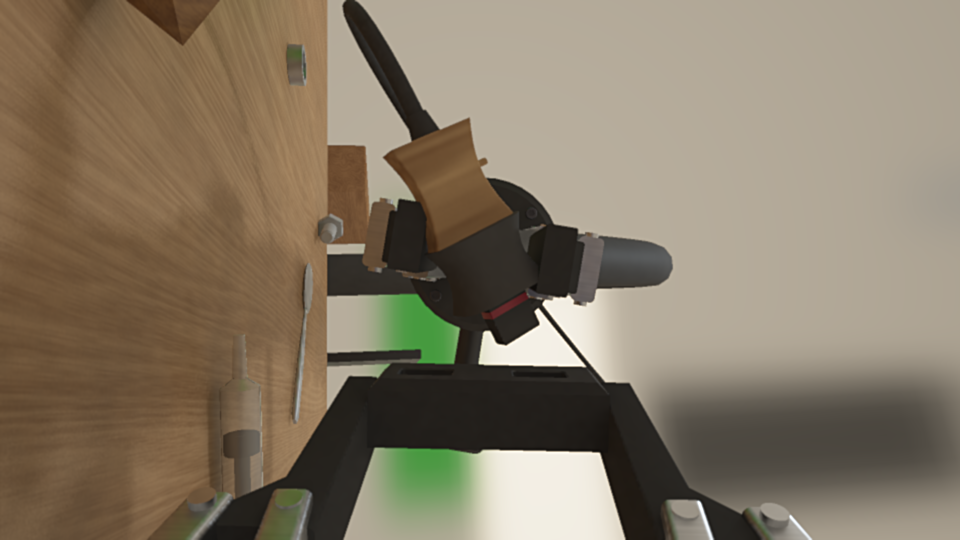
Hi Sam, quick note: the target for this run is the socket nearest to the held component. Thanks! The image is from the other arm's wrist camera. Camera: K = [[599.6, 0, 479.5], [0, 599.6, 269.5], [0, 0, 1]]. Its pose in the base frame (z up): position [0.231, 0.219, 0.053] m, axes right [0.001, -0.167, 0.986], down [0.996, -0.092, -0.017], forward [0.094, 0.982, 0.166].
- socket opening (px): [539, 373]
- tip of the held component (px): [518, 334]
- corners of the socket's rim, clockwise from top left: [512, 370], [564, 371], [567, 377], [513, 376]
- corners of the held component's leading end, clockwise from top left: [497, 344], [530, 324], [540, 325], [506, 346]
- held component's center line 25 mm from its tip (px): [478, 248]
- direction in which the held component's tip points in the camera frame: [0.42, 0.90, 0.14]
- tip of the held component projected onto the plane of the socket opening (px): [518, 369]
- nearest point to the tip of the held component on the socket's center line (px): [540, 338]
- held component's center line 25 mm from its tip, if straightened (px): [520, 238]

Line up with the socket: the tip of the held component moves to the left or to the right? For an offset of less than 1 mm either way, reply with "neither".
right

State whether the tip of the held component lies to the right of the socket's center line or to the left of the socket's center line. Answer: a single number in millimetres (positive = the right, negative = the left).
-5.5

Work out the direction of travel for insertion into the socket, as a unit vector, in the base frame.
[1.00, -0.04, -0.03]

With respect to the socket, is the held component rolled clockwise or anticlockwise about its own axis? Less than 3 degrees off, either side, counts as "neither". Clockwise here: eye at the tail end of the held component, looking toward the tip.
anticlockwise

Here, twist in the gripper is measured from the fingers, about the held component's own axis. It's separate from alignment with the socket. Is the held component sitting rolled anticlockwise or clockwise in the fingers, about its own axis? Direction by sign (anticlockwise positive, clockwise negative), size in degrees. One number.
29

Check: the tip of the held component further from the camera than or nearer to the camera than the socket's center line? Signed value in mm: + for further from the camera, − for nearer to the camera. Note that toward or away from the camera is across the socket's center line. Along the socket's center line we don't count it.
4.4

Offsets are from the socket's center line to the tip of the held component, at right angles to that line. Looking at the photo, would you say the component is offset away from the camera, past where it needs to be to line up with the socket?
Yes

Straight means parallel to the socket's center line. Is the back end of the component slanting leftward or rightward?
It slants leftward.

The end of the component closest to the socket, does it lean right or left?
It leans right.

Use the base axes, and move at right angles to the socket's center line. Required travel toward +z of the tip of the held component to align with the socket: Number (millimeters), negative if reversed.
4.3

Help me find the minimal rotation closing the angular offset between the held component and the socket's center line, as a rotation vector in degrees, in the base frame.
[1, 27, -2]

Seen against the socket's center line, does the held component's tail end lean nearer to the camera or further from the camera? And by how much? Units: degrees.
nearer, 9 degrees

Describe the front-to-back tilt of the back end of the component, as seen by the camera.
Leaning toward the camera

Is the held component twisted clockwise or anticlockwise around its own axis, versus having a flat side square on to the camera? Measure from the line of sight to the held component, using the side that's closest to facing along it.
anticlockwise
